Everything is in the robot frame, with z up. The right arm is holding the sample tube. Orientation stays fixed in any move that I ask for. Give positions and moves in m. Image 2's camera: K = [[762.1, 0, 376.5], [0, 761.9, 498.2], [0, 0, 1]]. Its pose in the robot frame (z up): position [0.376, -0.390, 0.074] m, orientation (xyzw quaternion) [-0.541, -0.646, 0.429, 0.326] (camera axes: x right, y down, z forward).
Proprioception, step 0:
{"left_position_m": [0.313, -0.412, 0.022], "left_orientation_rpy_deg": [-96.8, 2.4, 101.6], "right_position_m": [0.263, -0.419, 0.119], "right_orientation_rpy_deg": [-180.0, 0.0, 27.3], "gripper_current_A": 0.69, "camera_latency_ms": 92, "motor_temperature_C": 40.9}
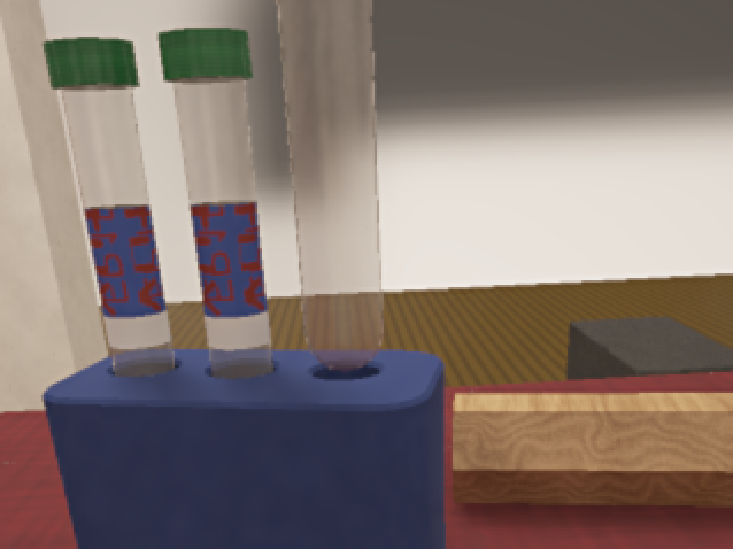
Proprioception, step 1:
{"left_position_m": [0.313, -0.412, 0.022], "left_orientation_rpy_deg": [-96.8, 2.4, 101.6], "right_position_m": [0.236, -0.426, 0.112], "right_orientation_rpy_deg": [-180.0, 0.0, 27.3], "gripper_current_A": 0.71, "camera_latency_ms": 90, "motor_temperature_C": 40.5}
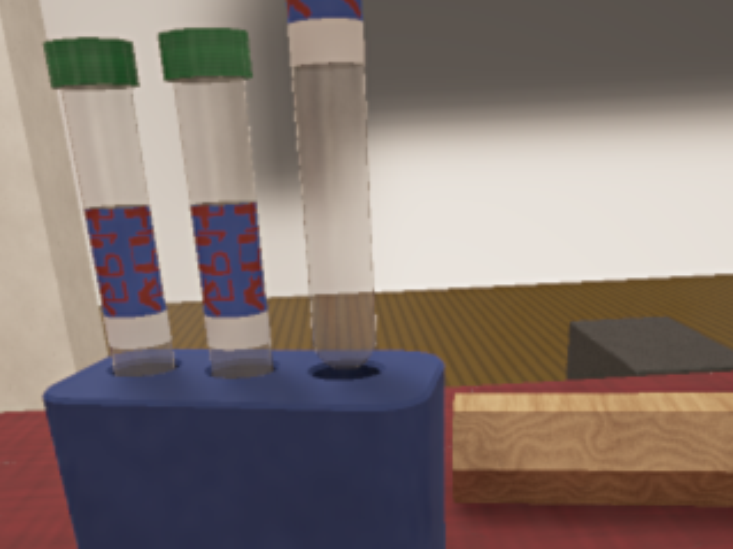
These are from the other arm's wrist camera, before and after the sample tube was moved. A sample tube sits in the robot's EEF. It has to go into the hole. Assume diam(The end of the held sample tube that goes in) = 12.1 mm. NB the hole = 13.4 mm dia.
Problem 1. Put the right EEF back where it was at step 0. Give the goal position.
[0.263, -0.419, 0.119]
